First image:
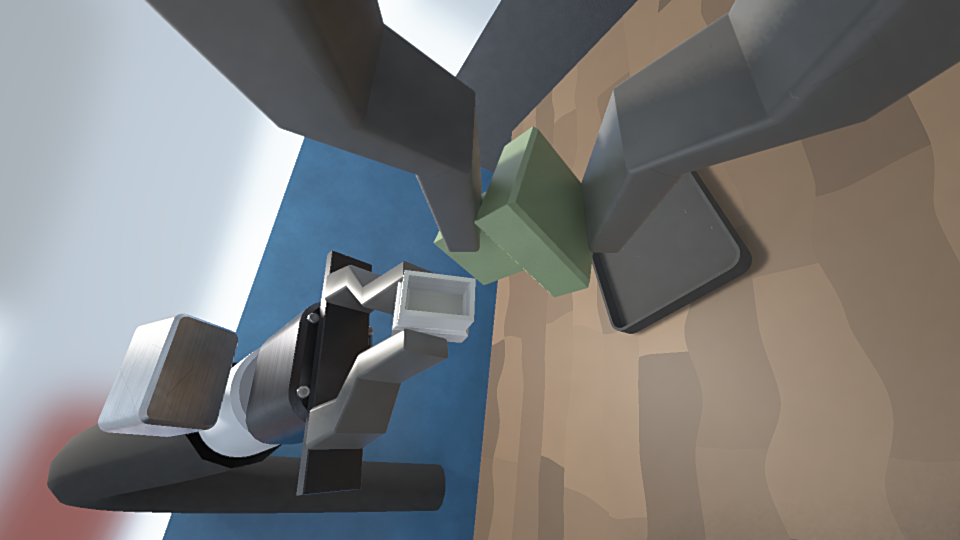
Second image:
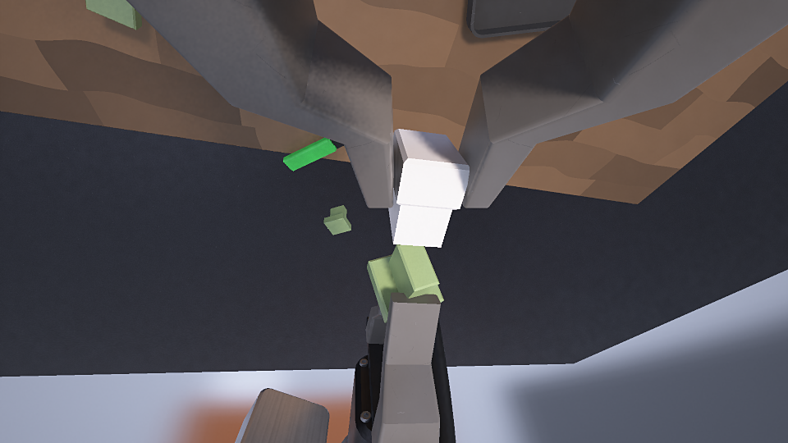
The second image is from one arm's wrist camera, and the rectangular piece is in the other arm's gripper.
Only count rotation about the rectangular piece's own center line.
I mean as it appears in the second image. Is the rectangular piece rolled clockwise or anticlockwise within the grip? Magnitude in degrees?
anticlockwise, 19°
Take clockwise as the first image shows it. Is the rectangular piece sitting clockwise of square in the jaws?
yes
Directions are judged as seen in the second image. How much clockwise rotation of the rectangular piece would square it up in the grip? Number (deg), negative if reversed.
19
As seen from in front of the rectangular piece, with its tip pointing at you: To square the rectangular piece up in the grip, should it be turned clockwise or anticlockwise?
clockwise
